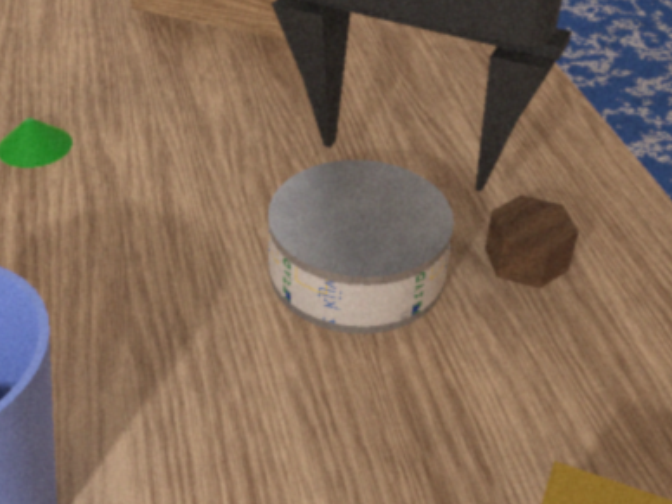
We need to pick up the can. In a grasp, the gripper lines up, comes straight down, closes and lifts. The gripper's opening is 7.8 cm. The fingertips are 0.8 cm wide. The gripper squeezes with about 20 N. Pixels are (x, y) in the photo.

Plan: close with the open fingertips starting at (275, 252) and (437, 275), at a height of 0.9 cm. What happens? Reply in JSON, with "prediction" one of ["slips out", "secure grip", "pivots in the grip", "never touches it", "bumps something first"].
{"prediction": "bumps something first"}
